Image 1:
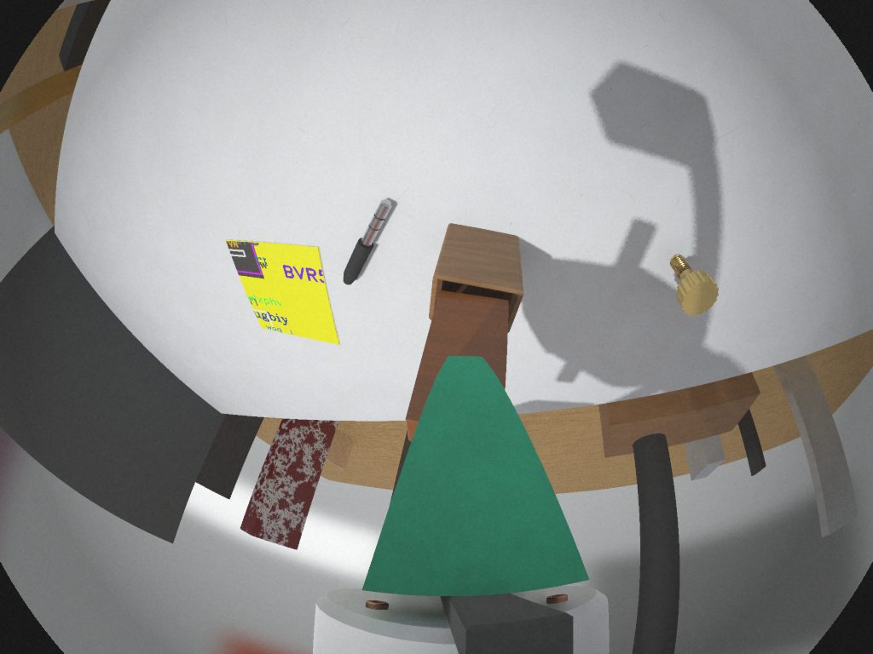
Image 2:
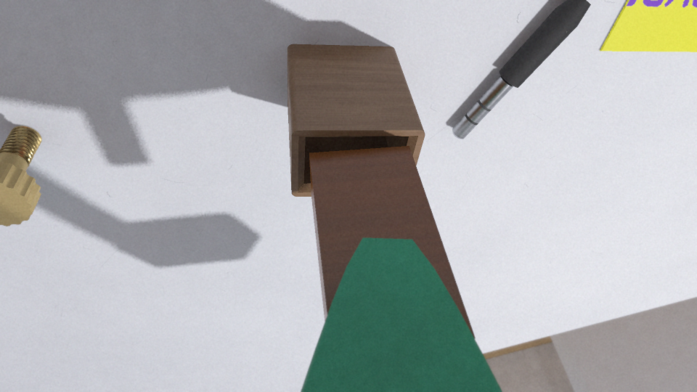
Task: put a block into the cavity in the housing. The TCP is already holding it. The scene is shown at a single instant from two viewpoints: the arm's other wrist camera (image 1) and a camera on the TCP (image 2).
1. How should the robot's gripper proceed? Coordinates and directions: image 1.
Roll the block 4° clockwise, as seen from its back end. Move the block 0.0006 m right. Then slide it straight in.
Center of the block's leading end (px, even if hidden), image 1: (472, 309)
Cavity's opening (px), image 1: (473, 306)
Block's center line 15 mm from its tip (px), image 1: (468, 335)
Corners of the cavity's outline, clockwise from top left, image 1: (441, 283), (513, 296), (502, 327), (437, 315)
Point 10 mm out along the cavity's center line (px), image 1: (471, 322)
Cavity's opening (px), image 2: (355, 165)
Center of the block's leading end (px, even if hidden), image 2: (358, 170)
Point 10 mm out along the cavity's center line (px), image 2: (359, 189)
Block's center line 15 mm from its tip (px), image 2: (366, 207)
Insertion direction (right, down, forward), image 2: [-0.11, -0.74, 0.66]
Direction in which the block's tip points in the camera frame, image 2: [-0.13, -0.73, 0.67]
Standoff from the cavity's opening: 0.0021 m
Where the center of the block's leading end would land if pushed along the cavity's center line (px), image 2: (357, 165)
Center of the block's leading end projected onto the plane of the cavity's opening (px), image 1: (472, 306)

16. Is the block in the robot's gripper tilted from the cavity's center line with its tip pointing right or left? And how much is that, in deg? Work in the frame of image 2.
1° left
